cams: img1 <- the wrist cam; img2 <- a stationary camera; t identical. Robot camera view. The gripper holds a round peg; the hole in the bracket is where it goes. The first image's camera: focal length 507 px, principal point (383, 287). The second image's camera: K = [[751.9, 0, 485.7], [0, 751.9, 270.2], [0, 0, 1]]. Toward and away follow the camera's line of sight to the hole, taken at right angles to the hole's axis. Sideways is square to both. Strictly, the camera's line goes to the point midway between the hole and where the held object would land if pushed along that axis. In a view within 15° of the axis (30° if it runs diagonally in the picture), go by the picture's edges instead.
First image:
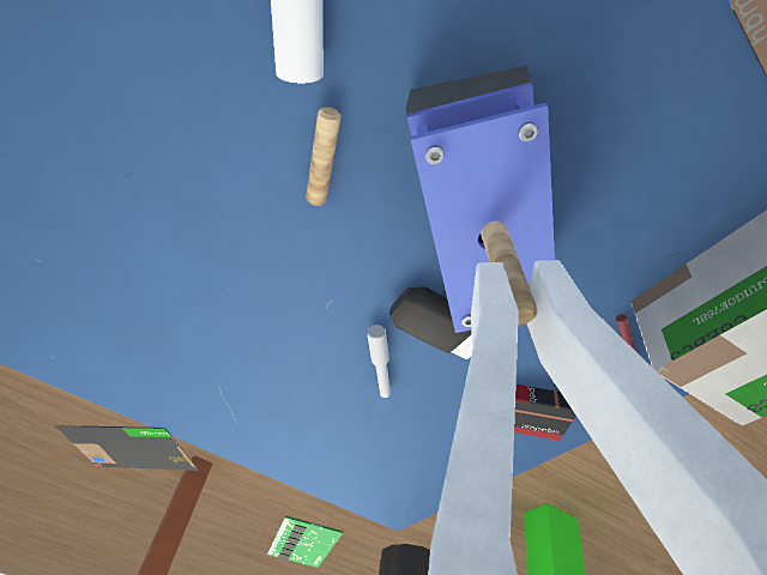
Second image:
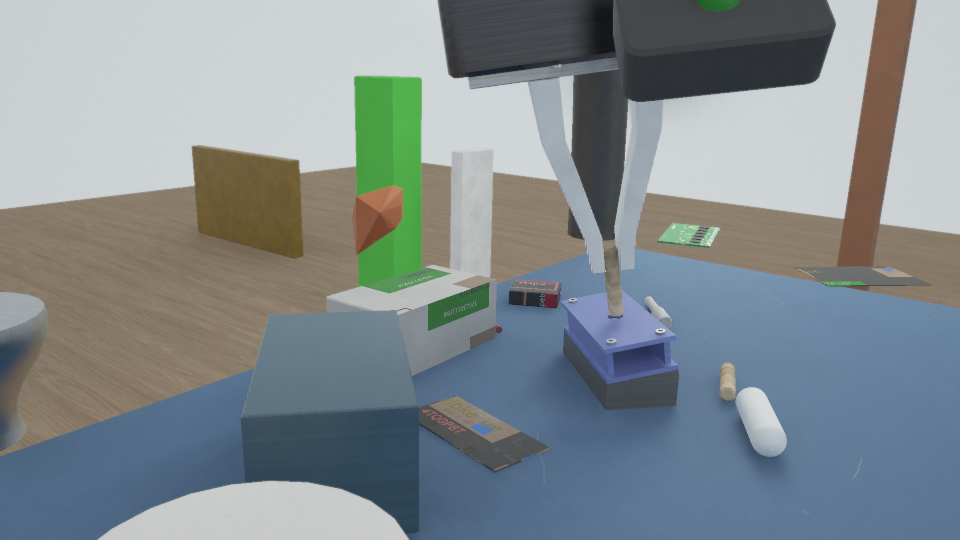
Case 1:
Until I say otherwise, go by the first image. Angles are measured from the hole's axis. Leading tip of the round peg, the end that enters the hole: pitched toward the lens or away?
Toward the lens

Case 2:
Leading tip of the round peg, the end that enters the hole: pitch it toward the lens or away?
Away

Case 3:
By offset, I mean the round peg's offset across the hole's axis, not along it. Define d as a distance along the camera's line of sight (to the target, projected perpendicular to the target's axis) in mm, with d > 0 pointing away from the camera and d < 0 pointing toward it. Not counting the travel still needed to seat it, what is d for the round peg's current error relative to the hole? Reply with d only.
-4.8

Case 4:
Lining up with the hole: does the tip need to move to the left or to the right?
left

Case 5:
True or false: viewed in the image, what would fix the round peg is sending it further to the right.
False

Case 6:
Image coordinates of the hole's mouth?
(490, 238)

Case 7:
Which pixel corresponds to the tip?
(493, 229)

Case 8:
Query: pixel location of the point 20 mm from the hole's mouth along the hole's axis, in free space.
(504, 280)

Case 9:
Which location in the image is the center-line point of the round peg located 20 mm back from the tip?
(508, 273)

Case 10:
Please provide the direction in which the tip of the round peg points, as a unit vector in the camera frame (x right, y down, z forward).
[-0.03, -0.67, 0.74]

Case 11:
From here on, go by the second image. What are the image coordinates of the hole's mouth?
(615, 316)

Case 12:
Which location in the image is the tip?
(616, 315)

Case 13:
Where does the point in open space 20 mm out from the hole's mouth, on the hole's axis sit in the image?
(612, 280)

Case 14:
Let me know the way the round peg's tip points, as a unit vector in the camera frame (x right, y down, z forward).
[0.14, 0.95, 0.26]

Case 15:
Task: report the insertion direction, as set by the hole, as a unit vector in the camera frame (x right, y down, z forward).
[0.14, 0.95, 0.29]

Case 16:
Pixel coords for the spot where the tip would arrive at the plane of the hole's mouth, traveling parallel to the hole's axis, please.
(616, 319)

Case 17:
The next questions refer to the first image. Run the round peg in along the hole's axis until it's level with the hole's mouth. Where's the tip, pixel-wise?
(491, 225)

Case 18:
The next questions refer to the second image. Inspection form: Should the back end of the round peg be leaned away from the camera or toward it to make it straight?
The back end should be leaned 2° toward the camera.

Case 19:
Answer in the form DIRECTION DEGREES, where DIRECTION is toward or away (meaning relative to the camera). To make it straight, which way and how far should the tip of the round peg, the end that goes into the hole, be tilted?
away 2
